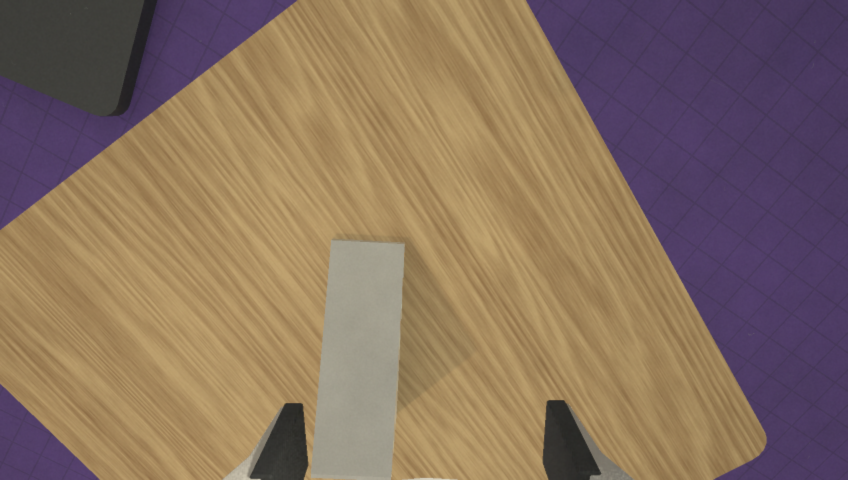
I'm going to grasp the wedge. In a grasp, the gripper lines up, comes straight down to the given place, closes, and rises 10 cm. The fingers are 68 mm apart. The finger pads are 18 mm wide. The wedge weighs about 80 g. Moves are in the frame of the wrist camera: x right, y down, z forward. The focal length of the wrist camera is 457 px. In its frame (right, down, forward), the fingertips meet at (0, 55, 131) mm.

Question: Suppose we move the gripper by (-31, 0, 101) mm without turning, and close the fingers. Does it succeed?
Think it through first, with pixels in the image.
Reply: Open fingertips: (296, 348) and (431, 347)
Their height above the table: 7 mm
Way in: clear.
The fingers overlap it by 27 mm from their tips.
Width at the pads: 36 mm
Once gripped, the pads press on it head-on.
Weight: about 80 g
Center of mass: (361, 372), 8 mm horizontally from the middle of where it's gripped
The pads can hold that.
Answer: Yes

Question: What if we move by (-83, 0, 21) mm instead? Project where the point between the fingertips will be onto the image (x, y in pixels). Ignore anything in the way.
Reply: (173, 406)
